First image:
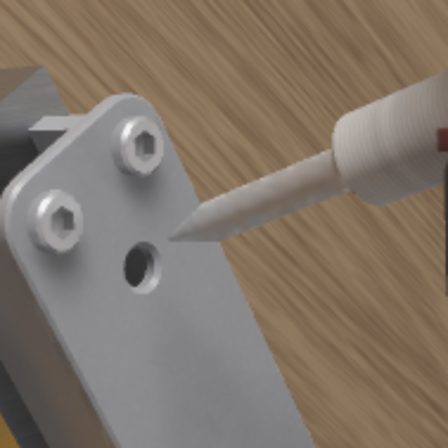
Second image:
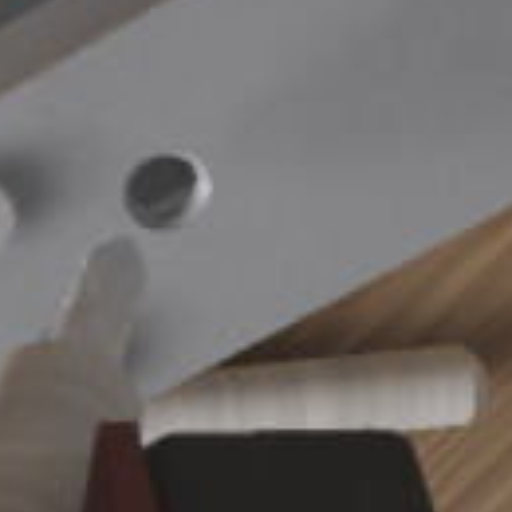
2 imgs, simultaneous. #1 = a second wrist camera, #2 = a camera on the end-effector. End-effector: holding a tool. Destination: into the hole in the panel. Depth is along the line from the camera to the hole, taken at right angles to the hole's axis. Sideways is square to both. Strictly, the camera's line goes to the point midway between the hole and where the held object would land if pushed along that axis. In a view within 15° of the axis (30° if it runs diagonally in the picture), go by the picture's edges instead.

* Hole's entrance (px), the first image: (143, 268)
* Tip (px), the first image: (169, 238)
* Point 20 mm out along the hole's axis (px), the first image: (293, 281)
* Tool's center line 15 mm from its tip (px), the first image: (279, 194)
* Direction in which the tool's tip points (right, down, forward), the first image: [-0.56, 0.32, 0.76]
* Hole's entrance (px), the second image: (167, 191)
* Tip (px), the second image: (127, 238)
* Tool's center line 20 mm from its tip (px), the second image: (77, 371)
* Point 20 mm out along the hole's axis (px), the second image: (238, 326)
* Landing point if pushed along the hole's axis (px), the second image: (113, 206)
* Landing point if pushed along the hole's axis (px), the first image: (135, 236)

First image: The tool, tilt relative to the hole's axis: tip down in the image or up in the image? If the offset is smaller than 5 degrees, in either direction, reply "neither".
Down

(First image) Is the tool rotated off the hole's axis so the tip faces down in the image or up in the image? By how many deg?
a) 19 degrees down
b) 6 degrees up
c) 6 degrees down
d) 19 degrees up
a

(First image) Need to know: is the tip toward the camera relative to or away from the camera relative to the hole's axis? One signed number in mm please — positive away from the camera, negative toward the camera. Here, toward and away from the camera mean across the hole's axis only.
-1.5
